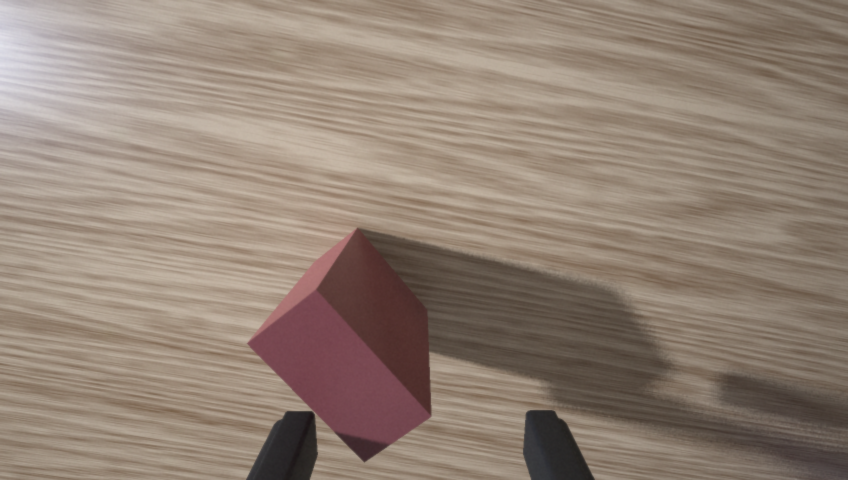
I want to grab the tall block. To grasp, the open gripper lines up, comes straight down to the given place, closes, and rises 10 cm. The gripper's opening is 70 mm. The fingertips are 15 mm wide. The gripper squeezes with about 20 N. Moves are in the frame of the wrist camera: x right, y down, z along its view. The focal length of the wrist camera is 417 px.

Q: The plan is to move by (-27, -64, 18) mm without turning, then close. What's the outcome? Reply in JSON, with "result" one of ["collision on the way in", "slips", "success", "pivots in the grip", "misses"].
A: {"result": "slips"}

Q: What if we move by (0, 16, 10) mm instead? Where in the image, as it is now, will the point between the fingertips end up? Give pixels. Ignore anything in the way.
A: (420, 466)

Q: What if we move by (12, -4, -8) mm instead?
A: (456, 432)

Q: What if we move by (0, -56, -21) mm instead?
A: (419, 273)
